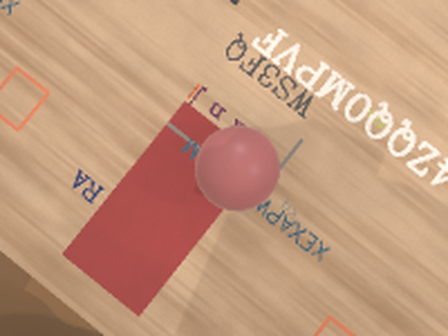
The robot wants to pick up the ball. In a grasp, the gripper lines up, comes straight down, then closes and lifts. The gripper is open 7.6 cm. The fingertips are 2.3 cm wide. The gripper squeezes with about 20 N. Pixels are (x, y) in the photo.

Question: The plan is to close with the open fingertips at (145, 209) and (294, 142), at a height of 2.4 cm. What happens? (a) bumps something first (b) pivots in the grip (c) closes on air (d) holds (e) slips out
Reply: d
